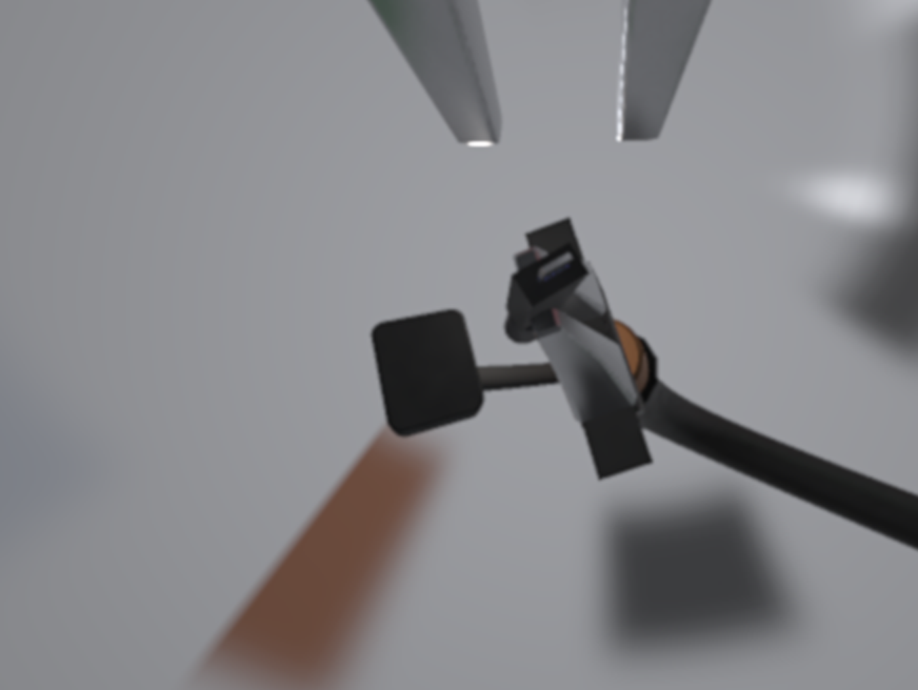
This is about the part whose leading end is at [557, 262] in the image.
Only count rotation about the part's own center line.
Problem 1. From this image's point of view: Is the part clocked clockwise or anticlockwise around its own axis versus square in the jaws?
Anticlockwise
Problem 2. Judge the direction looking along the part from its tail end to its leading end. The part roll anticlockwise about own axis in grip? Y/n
No
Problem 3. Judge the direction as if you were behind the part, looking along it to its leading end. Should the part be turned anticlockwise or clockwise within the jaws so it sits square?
Anticlockwise
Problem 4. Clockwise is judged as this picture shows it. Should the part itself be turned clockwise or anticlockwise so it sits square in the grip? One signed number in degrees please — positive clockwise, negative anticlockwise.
18
